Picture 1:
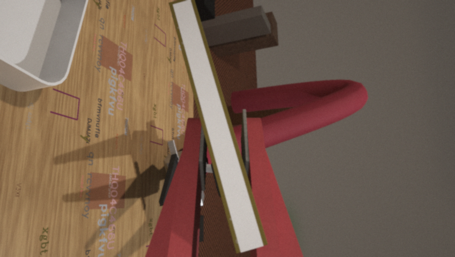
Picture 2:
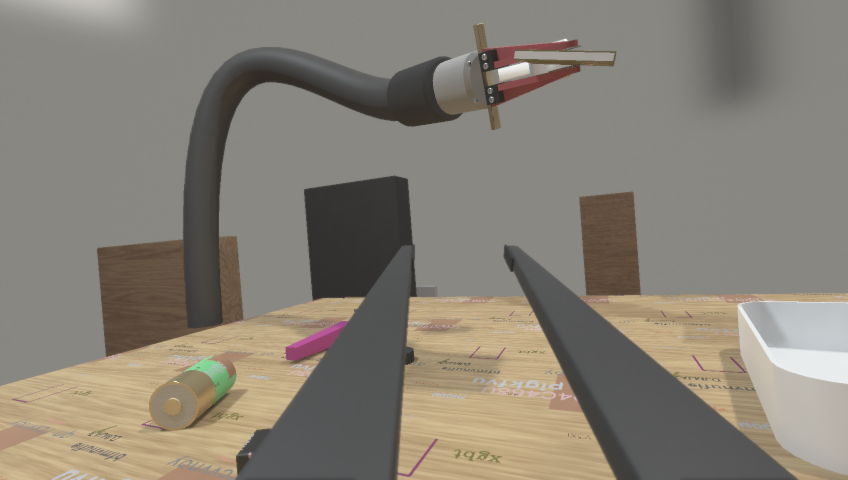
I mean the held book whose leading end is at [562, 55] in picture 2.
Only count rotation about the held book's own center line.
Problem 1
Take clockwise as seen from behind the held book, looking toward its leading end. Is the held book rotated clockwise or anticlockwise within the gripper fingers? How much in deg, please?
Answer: Anticlockwise, 16 deg
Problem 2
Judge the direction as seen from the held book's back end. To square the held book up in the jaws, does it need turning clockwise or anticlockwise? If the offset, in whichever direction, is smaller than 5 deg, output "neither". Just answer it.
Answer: Clockwise
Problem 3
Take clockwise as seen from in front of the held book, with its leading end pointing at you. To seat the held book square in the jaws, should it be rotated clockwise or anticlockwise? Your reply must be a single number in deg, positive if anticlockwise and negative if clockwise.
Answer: 16
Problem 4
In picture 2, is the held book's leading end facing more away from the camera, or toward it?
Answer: Toward
